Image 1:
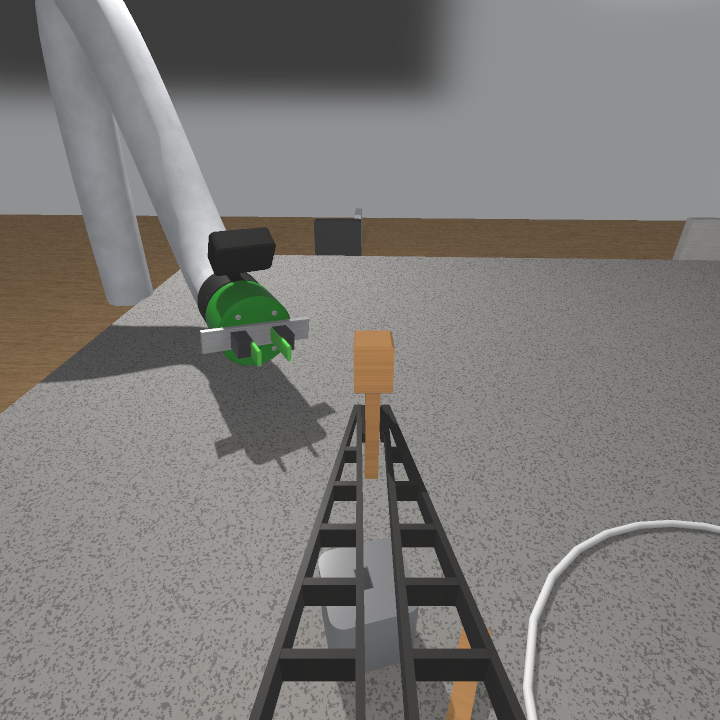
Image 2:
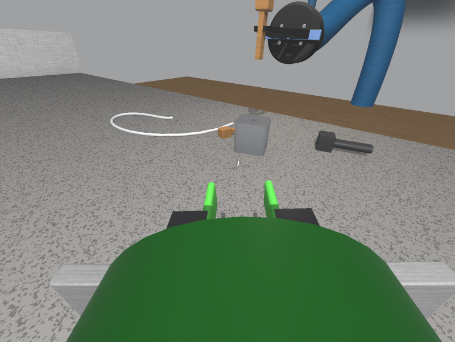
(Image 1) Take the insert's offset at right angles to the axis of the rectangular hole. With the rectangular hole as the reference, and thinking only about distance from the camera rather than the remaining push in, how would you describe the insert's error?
Further from the camera than the target
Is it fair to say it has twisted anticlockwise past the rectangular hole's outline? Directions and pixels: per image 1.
No
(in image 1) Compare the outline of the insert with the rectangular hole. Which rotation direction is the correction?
Counterclockwise
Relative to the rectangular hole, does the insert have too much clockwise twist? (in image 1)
Yes.
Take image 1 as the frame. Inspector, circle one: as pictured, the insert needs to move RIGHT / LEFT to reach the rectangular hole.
Left
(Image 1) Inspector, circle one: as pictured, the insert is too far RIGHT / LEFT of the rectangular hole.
Right
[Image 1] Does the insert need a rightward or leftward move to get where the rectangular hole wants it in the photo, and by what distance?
Leftward, 2.8 mm
